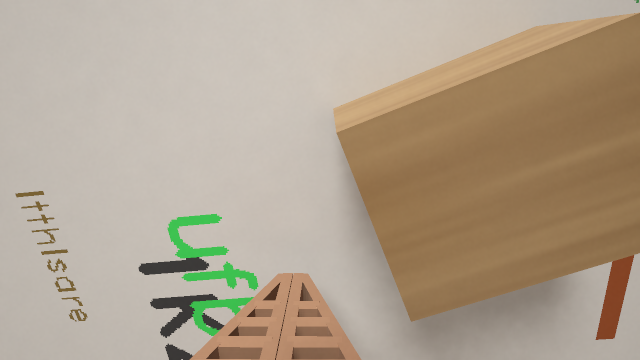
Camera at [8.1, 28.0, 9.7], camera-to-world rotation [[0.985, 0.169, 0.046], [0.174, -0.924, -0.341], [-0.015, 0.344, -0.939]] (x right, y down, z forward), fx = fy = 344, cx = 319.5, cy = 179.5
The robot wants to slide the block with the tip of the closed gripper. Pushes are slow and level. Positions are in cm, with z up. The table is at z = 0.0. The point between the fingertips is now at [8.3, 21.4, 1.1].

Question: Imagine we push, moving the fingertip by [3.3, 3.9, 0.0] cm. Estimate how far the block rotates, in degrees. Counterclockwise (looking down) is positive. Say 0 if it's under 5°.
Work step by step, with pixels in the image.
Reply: The push goes from [293, 283] to [436, 183].
In the image, it goes mostly right.
The center of mass is at [475, 168]. Projected to the push's height, it's at [467, 162].
The push's line passes through the center of mass.
Pushing right, through the center of mass, slides it with almost no turn.
Answer: 0

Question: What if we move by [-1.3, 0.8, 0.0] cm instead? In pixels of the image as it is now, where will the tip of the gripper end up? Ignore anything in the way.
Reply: [255, 253]
